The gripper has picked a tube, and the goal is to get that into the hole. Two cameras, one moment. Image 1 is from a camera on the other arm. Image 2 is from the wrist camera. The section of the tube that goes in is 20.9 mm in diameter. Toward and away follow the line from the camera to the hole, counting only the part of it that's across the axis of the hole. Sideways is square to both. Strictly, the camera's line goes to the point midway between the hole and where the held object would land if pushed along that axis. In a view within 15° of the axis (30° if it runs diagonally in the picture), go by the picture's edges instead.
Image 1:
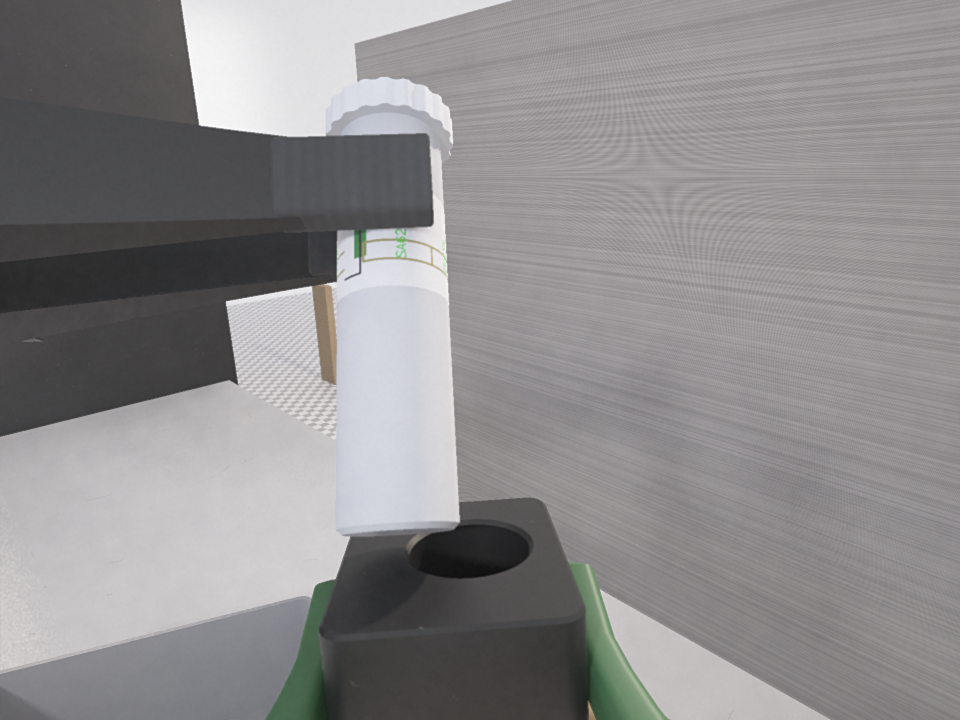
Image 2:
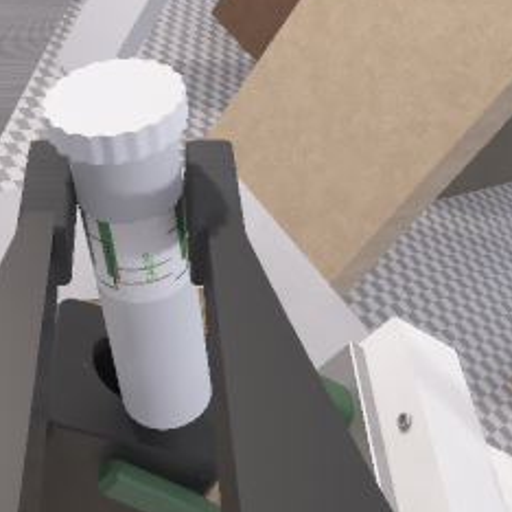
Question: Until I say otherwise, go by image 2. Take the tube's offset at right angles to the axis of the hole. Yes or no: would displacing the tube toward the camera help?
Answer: No
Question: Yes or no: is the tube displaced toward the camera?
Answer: Yes
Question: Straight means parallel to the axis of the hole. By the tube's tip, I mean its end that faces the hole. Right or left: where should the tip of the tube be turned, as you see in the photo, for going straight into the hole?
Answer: left
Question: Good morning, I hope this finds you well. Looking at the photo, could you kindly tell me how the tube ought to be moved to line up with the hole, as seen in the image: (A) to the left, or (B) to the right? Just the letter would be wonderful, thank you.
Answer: A
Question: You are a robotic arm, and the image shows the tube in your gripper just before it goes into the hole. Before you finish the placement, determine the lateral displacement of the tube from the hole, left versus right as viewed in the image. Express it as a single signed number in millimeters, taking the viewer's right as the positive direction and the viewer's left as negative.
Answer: +9.9 mm
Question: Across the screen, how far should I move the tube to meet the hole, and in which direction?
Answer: 9.9 mm to the left
